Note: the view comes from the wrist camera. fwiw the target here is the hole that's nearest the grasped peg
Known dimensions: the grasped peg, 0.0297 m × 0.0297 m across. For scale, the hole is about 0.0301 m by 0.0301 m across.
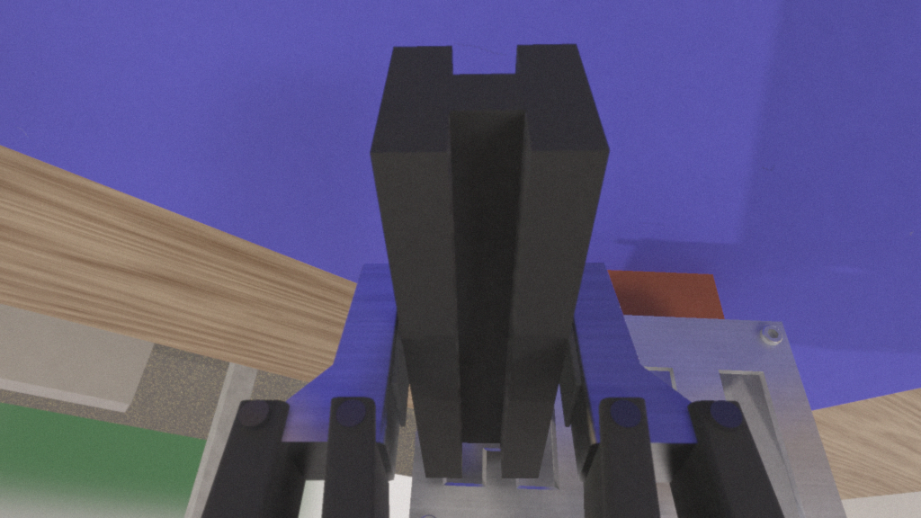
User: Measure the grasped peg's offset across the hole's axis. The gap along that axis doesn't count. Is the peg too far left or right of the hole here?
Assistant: left
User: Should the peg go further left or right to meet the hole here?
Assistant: right
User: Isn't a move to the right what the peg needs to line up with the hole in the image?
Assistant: Yes
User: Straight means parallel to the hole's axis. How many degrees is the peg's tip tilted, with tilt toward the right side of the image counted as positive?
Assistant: 5°
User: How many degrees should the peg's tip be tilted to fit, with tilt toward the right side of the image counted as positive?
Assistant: -5°
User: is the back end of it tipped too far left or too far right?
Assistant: left
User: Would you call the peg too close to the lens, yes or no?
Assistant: Yes
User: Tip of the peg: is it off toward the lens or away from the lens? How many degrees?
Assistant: Toward the lens, 9°
